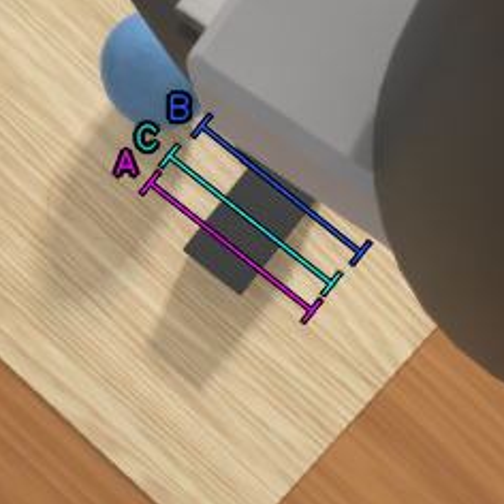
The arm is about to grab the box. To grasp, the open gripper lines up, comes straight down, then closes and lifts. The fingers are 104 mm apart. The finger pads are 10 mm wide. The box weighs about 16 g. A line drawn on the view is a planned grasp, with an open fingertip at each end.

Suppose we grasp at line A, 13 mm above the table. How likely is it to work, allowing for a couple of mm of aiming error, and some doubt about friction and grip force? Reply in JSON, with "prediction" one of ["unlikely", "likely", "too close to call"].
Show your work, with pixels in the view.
Open fingertips: [150, 182] and [311, 310]
Way in: clear.
The fingers overlap it by 12 mm from their tips.
Width at the pads: 34 mm
Once gripped, the pads press on it head-on.
Weight: about 16 g
Center of mass: [257, 216], 20 mm horizontally from the middle of where it's gripped
The pads can hold that.
Answer: {"prediction": "likely"}
